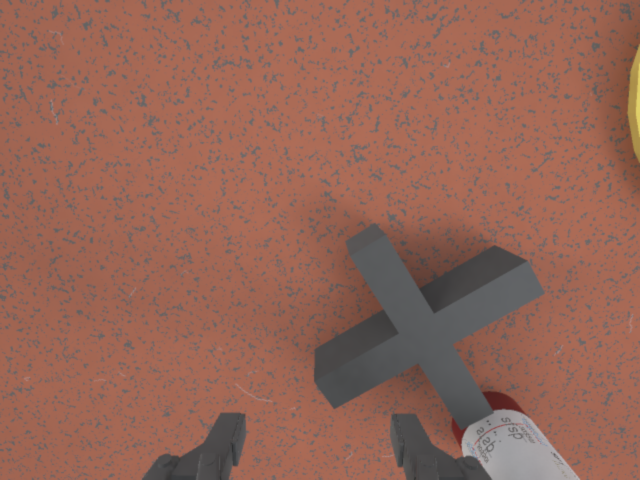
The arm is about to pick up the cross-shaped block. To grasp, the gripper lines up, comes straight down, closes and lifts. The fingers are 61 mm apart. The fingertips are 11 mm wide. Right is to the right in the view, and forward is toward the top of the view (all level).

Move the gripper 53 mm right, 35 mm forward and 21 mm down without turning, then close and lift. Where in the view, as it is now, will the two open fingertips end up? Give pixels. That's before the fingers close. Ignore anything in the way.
(367, 325) and (499, 326)

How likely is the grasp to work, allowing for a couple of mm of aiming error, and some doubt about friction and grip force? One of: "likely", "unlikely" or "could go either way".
likely

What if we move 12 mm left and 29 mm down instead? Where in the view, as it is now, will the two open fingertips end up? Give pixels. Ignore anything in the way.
(235, 381) and (355, 381)

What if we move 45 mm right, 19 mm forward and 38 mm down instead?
(346, 338) and (463, 339)
